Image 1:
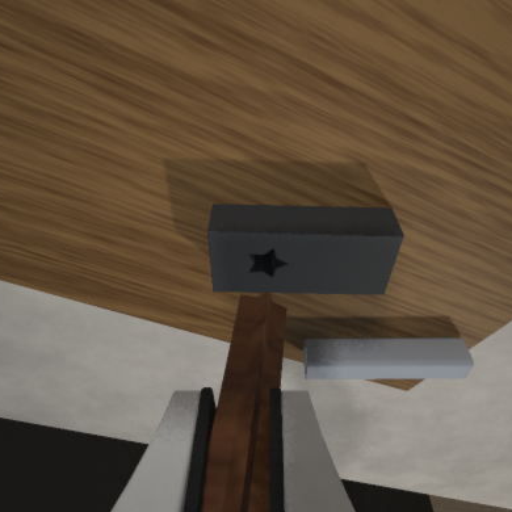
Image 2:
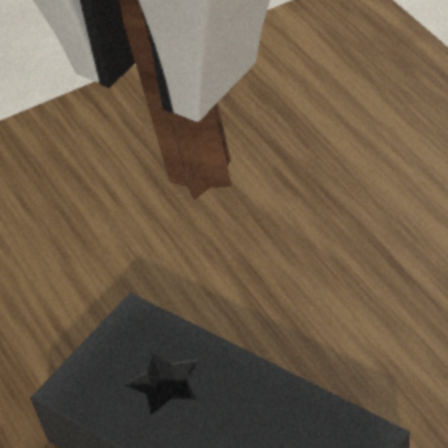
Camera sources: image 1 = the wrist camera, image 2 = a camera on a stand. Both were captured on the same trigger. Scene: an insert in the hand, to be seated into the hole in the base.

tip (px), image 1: (261, 306)
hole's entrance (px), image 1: (266, 263)
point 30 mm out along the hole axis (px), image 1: (265, 333)
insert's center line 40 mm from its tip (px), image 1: (233, 493)
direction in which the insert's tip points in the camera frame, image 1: [0.10, -0.60, 0.79]
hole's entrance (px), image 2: (164, 381)
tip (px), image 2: (203, 177)
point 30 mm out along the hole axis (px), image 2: (141, 286)
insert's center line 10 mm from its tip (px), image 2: (193, 135)
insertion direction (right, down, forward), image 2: [0.02, 0.62, 0.79]
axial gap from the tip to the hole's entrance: 37 mm
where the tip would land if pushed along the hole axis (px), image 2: (224, 303)
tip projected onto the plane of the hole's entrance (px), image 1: (263, 215)

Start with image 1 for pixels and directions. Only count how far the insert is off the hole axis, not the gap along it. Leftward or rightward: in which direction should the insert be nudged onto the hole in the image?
Rightward

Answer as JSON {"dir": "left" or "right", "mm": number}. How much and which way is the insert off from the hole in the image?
{"dir": "left", "mm": 1}

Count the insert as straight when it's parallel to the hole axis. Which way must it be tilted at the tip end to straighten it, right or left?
left

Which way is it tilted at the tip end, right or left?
right

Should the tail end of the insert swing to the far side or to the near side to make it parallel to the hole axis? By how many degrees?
far side, 1 degree

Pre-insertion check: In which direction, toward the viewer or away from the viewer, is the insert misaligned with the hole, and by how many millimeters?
Toward the viewer, 23 mm
